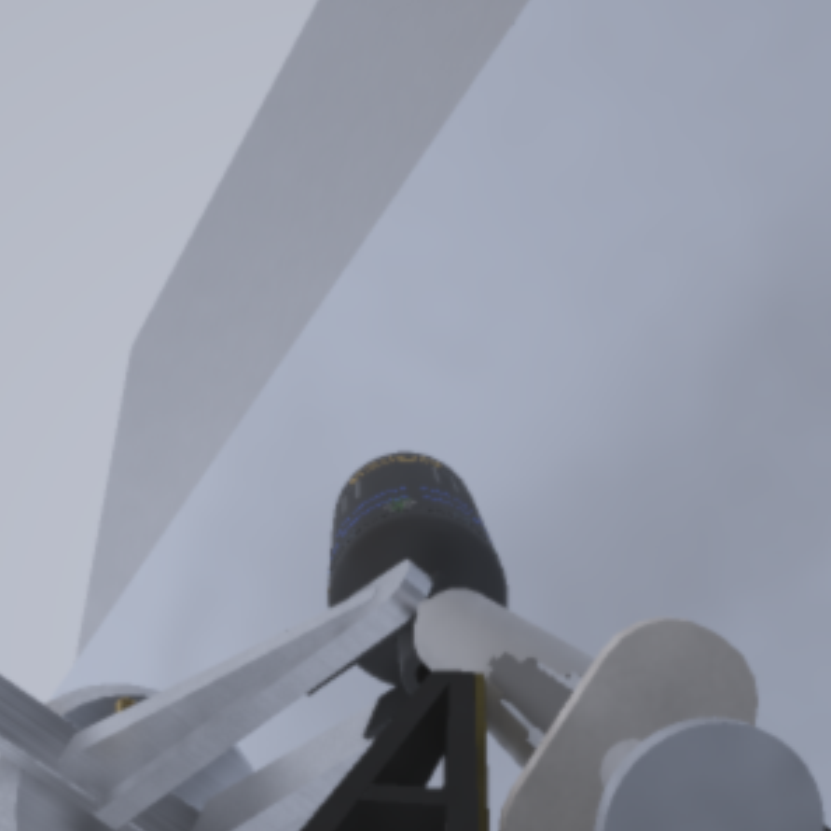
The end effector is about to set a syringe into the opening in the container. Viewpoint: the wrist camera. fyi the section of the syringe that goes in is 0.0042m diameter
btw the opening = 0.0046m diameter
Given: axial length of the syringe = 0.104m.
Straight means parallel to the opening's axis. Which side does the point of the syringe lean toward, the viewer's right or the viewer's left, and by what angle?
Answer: The viewer's left, 7°

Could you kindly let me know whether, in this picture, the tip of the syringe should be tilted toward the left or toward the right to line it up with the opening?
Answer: The tip should be tilted toward the right.

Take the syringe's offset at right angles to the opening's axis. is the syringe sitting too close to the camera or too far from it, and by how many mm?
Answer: too close to the camera, 13.4 mm

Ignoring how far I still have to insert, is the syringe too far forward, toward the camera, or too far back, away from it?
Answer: It's too far forward.

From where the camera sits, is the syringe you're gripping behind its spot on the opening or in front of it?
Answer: In front

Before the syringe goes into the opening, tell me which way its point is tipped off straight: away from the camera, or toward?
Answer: Away

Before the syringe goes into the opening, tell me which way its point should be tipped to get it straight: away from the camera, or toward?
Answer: Toward
